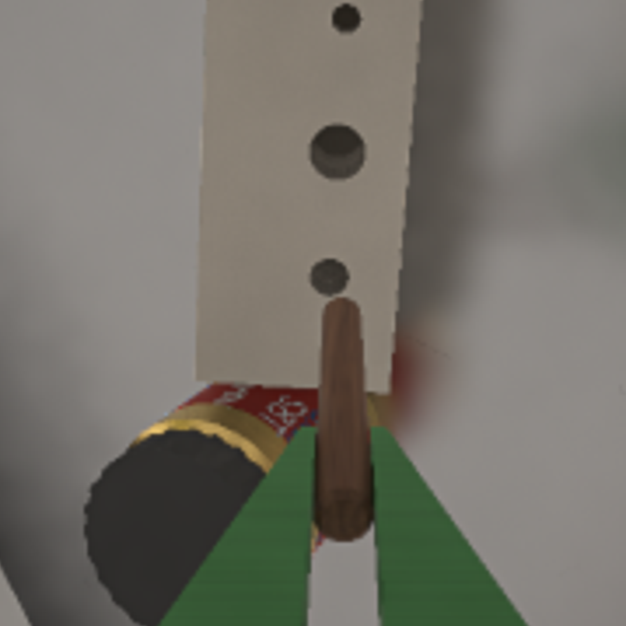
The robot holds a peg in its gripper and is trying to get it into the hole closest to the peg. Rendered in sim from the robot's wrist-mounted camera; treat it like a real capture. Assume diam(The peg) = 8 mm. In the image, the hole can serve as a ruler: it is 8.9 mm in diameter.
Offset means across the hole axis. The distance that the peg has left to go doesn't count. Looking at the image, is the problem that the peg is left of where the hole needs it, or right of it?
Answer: It's right of it.
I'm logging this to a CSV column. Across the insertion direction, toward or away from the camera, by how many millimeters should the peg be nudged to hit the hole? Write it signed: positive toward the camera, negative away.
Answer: 2.0
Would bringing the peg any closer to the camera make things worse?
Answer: No
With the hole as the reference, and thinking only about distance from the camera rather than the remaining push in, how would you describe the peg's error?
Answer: Further from the camera than the target
